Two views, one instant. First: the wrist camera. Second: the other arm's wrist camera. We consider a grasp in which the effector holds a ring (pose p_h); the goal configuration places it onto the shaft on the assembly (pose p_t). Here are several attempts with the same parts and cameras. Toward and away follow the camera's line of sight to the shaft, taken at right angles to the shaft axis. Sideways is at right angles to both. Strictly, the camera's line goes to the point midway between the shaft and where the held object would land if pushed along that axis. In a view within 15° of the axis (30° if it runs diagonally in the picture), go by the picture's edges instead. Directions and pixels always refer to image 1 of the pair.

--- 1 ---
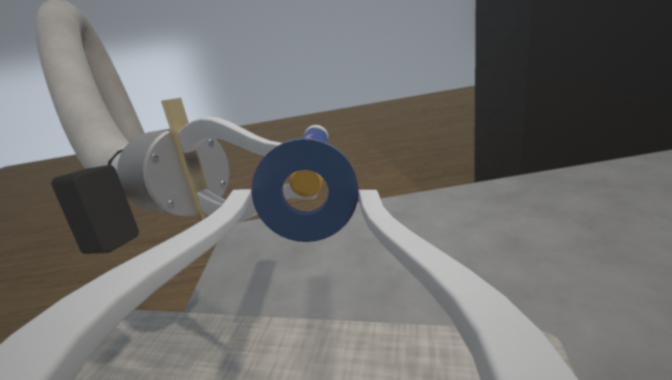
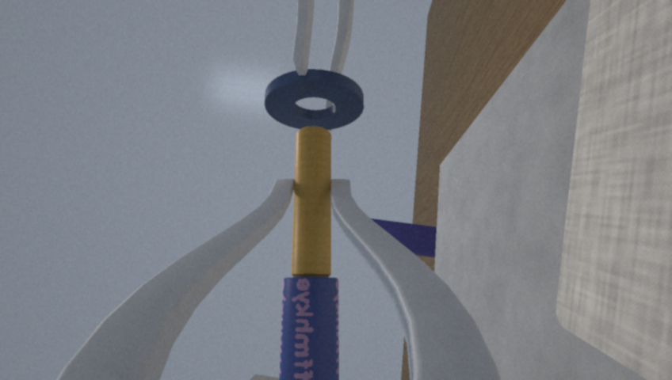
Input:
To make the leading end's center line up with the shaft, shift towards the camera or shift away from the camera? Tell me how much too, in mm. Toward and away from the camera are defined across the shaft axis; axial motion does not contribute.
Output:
away, 0.2 mm

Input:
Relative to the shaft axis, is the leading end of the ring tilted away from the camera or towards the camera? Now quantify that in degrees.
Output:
0 degrees
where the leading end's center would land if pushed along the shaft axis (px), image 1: (307, 182)
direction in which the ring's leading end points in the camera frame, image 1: [-0.02, -0.27, 0.96]

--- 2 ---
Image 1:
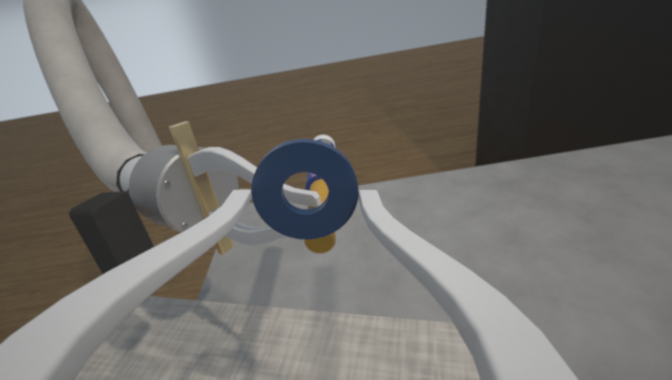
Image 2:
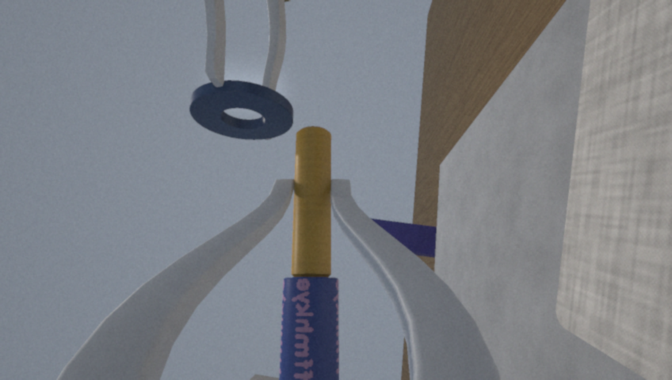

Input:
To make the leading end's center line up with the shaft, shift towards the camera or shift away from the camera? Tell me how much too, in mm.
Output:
away, 30.6 mm

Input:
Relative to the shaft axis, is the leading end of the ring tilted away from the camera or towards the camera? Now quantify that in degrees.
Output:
0 degrees
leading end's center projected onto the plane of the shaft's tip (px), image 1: (306, 182)
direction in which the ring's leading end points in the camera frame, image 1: [-0.02, -0.40, 0.91]

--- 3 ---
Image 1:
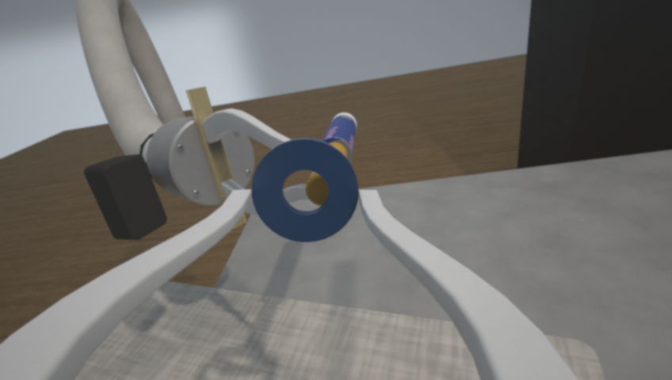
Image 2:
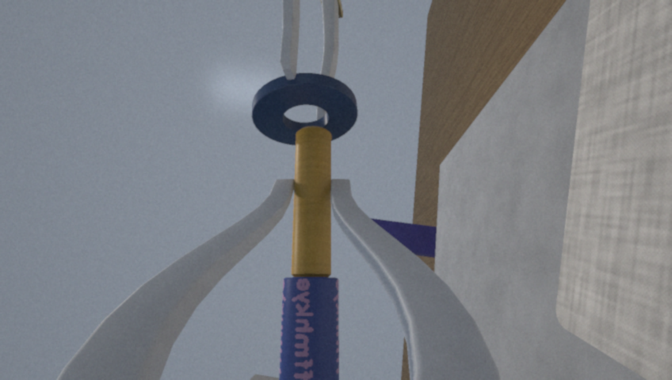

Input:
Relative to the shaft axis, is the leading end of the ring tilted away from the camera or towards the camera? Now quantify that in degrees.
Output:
away, 7 degrees
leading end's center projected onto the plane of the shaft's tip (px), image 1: (307, 187)
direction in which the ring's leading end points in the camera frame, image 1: [-0.01, -0.26, 0.96]

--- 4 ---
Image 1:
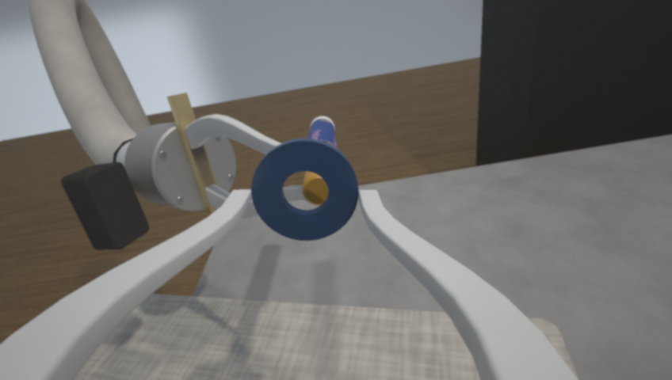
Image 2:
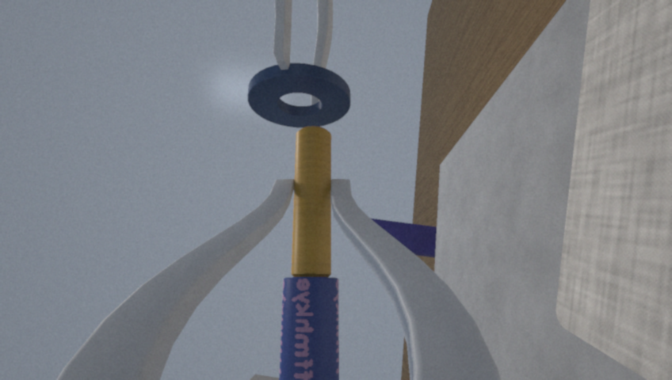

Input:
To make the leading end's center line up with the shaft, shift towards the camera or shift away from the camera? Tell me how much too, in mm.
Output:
away, 4.6 mm

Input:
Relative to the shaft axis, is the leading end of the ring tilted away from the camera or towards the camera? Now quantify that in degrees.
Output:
0 degrees
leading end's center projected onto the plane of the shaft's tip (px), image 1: (307, 180)
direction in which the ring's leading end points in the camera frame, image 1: [-0.02, -0.35, 0.94]
